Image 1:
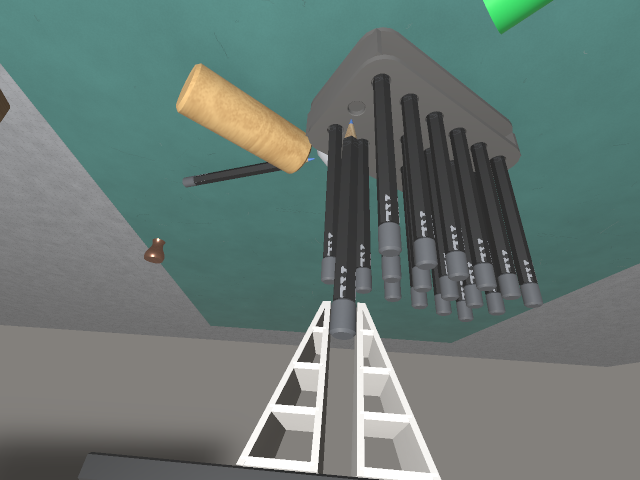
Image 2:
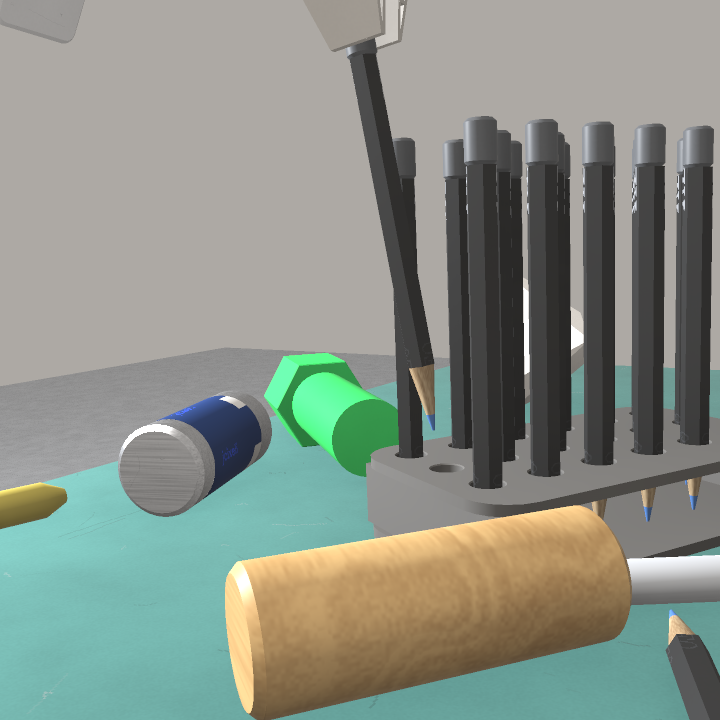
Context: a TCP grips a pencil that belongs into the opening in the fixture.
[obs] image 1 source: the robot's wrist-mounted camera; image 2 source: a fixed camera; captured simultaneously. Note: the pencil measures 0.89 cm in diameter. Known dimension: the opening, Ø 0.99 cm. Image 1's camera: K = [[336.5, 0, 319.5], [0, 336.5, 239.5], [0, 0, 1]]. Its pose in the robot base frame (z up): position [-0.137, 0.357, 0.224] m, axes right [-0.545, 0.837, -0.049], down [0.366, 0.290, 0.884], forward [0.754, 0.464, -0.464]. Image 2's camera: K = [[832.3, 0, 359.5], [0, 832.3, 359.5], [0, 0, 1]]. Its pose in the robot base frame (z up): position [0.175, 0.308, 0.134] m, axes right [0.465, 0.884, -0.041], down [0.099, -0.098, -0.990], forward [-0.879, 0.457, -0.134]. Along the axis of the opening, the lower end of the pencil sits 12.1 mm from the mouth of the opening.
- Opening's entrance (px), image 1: (356, 108)
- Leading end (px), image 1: (351, 120)
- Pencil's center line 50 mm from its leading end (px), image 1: (348, 183)
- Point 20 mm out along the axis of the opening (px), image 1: (356, 134)
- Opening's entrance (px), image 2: (446, 467)
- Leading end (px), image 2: (433, 430)
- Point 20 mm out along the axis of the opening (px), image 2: (444, 402)
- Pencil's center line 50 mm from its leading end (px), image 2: (402, 264)
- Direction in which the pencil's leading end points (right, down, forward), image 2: [0.19, 0.98, 0.08]
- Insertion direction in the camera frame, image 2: [0.04, 0.99, 0.13]
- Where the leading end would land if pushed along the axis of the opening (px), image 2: (434, 469)
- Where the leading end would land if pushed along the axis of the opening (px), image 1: (351, 104)
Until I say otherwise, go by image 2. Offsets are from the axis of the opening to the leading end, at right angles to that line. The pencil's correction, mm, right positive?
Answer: 3.6 mm
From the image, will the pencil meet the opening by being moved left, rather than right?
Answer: No
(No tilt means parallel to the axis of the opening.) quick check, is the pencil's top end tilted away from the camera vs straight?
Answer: yes
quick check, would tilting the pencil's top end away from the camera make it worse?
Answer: yes
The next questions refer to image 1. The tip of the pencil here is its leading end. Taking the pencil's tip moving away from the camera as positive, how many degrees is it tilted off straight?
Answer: 9.1°
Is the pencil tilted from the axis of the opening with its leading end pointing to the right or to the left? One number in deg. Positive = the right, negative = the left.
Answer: 1.0
